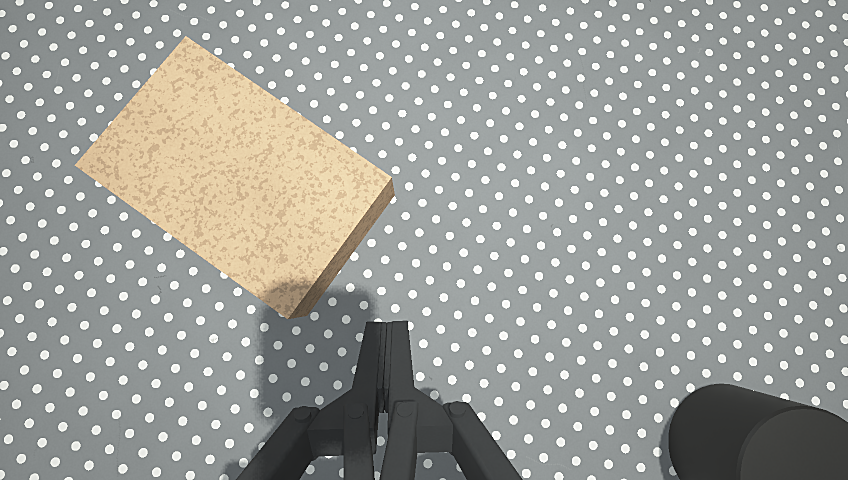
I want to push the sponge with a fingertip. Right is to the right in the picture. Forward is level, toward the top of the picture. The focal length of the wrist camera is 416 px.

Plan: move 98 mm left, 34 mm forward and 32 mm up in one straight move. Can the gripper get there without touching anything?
No.

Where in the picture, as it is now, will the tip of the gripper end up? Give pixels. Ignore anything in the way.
[67, 231]

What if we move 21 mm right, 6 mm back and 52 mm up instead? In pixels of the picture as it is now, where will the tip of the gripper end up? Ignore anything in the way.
[456, 374]

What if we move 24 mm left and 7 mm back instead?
[324, 353]
